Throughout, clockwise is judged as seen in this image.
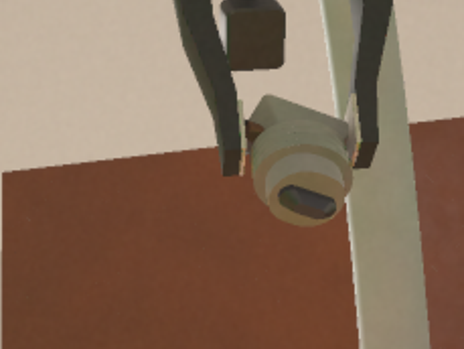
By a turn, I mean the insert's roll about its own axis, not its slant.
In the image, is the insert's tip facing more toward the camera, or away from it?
toward
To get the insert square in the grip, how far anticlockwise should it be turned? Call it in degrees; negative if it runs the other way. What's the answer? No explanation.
27
